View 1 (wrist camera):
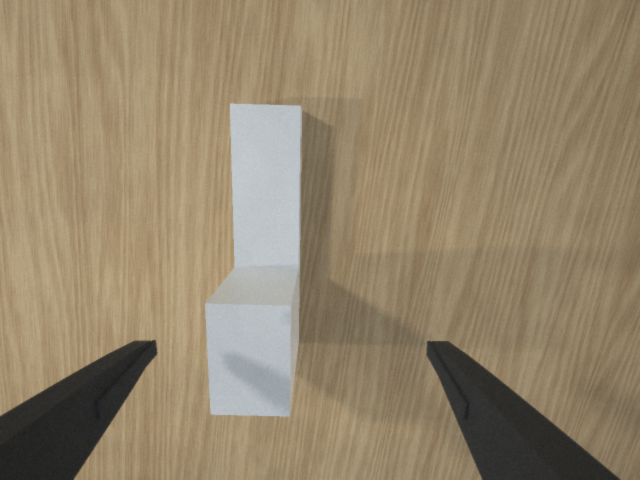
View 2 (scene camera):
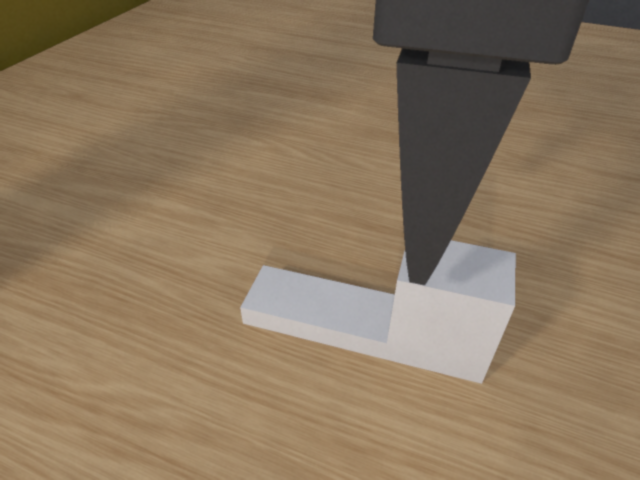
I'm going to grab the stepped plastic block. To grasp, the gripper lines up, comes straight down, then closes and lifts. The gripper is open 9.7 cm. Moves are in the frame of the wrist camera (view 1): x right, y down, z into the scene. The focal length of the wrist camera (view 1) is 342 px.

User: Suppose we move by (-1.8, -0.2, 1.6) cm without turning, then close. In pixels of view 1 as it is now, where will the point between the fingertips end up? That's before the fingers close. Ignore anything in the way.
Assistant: (249, 330)

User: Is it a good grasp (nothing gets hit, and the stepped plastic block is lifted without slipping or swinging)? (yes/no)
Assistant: no

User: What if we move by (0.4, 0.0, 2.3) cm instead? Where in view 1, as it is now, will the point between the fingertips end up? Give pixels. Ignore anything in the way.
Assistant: (305, 330)

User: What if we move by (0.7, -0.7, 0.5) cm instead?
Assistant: (312, 323)

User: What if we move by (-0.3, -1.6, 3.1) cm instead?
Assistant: (290, 291)

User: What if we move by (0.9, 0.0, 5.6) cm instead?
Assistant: (317, 313)

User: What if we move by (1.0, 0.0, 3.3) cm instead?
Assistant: (320, 324)

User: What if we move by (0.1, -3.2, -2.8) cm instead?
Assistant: (288, 264)

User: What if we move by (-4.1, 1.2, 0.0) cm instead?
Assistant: (178, 380)
